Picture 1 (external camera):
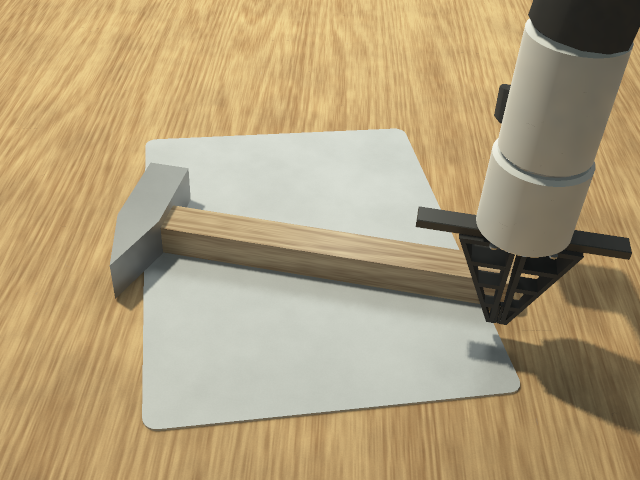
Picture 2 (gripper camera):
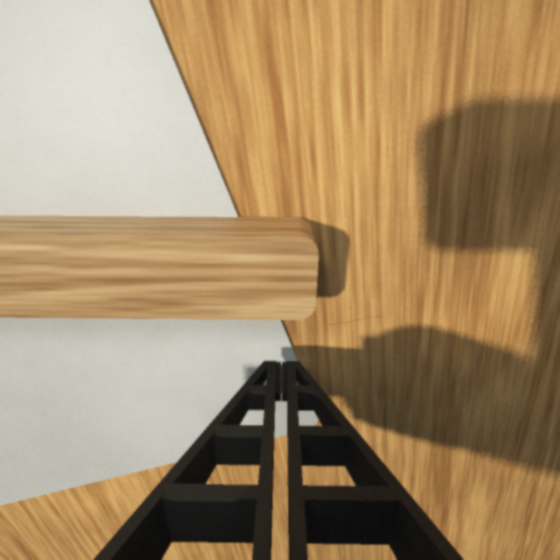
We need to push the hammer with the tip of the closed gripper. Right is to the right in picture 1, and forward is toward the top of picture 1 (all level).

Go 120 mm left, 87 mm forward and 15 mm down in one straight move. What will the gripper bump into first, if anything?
The hammer
